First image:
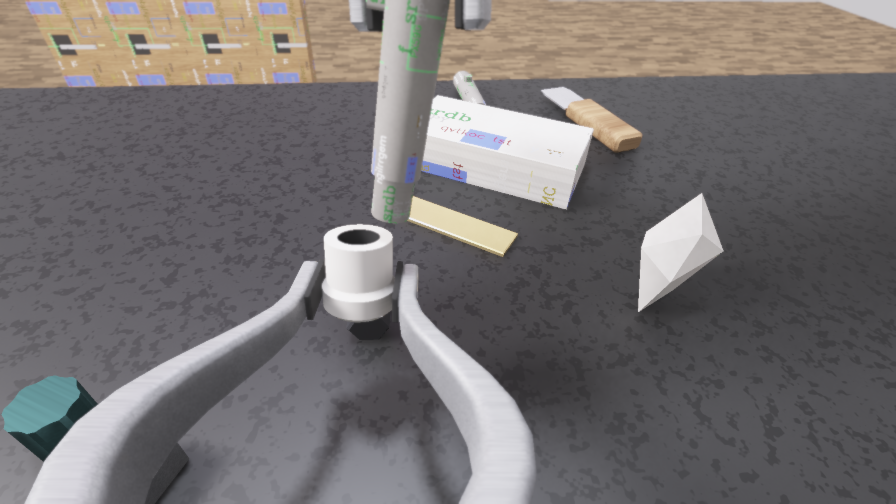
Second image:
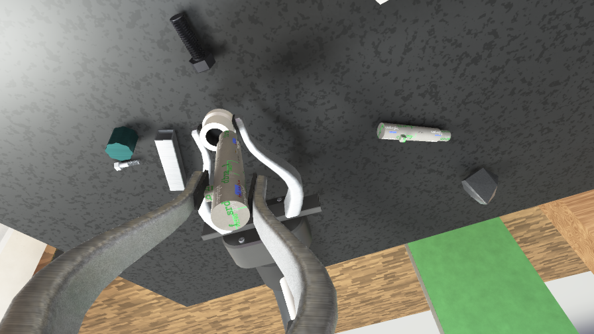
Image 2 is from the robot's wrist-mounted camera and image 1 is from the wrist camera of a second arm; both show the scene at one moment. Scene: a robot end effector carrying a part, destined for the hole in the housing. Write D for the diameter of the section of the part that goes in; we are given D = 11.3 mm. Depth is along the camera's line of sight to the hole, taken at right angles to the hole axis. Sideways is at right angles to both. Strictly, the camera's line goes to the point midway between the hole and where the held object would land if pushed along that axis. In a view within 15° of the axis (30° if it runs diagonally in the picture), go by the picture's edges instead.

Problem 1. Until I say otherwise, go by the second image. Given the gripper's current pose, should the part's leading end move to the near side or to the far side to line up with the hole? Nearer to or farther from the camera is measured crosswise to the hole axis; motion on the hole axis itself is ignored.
far side
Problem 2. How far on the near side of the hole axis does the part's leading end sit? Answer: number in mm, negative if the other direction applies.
5.8
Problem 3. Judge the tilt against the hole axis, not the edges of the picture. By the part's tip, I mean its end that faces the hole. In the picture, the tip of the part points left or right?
left
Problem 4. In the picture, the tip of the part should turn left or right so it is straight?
right
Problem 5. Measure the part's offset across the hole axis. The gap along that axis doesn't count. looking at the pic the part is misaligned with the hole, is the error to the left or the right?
to the right
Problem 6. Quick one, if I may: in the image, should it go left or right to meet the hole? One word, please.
left
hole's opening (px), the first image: (358, 236)
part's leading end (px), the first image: (390, 215)
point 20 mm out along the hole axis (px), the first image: (356, 171)
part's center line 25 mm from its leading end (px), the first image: (401, 130)
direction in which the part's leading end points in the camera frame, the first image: [-0.17, 0.88, 0.45]
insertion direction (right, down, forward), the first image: [-0.05, 0.91, 0.41]
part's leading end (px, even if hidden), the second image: (228, 138)
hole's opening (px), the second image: (215, 137)
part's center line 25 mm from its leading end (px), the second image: (228, 157)
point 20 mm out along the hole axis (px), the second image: (210, 151)
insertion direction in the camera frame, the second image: [-0.07, -0.50, 0.86]
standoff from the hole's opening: 7.2 mm
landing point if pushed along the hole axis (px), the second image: (229, 133)
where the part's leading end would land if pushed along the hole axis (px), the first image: (390, 238)
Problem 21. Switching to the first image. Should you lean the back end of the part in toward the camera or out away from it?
away
